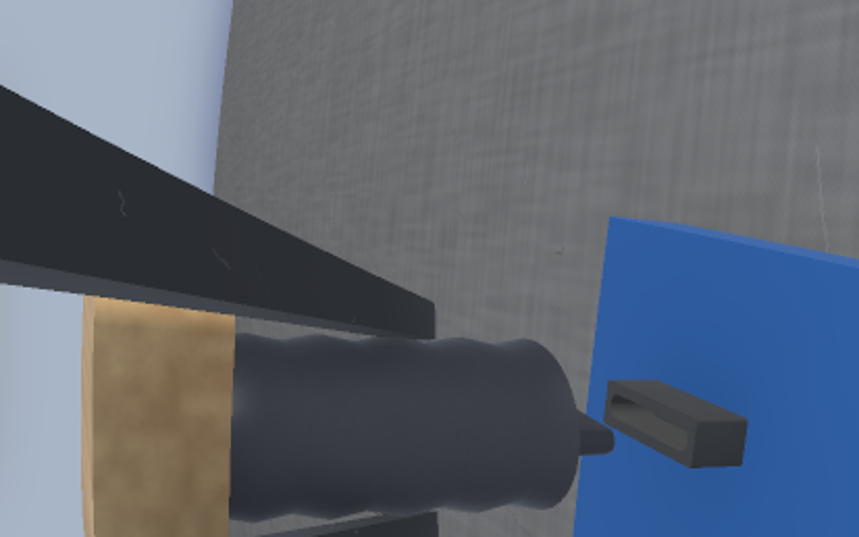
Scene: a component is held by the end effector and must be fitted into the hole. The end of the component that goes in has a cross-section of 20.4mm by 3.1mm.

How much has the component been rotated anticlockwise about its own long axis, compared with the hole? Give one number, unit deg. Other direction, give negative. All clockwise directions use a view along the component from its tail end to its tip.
-1

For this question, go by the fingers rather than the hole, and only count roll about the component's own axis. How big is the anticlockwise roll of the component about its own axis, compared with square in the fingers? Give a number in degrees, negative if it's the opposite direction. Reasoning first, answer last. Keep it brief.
Across its tip, its midline runs from (576, 433) to (579, 410)
Square in the fingers, that would run from (578, 434) to (577, 410)
So it's rolled about 16° clockwise
Answer: -16

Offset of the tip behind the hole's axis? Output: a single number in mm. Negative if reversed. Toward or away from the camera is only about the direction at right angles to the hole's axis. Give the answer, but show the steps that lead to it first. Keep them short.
Tip at (578, 422), hole at (646, 421)
Gap along the axis ≈ 12.7 mm
Pushed straight in, it lands at (663, 421)
Its miss has a component of 16.3 px toward the viewer
Scale that way ≈ 3.91 px/mm
Offset = 16.3 / 3.91 = 4.2 mm
Answer: -4.2

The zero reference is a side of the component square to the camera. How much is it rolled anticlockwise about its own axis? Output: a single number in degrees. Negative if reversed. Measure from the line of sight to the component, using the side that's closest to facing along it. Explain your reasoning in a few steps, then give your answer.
Across its tip, its midline runs from (576, 433) to (579, 410)
Square to the camera, that would run from (578, 434) to (577, 410)
So it's rolled about 16° clockwise
Answer: -16
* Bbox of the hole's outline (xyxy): [610, 392, 688, 453]
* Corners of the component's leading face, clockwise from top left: (547, 392), (615, 431), (612, 455), (545, 413)
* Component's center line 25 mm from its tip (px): (389, 424)
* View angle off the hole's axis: 59°
